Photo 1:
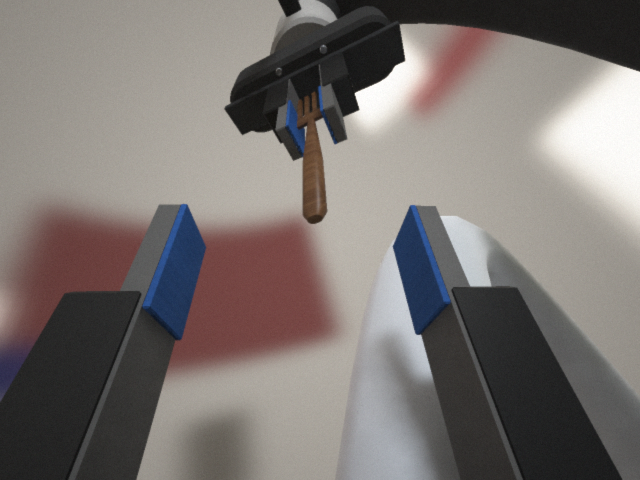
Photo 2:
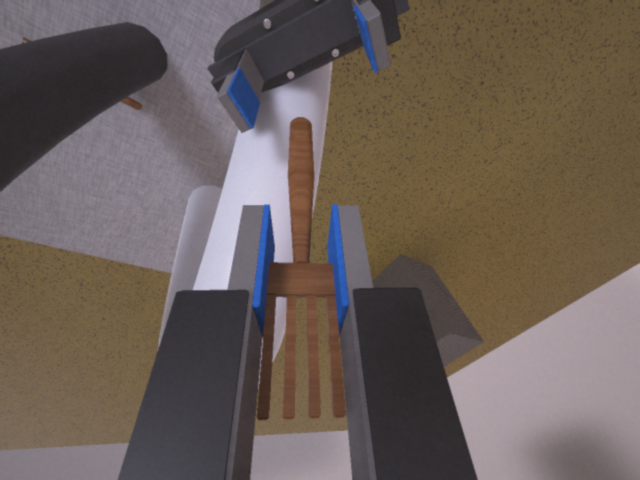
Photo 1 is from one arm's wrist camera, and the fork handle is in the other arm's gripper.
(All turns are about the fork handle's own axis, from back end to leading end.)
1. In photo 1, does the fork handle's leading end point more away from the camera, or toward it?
toward

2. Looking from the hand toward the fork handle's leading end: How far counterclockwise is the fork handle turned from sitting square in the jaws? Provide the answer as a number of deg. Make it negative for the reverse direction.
-4

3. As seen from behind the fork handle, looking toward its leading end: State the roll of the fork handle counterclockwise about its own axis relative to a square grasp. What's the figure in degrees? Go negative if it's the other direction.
-4
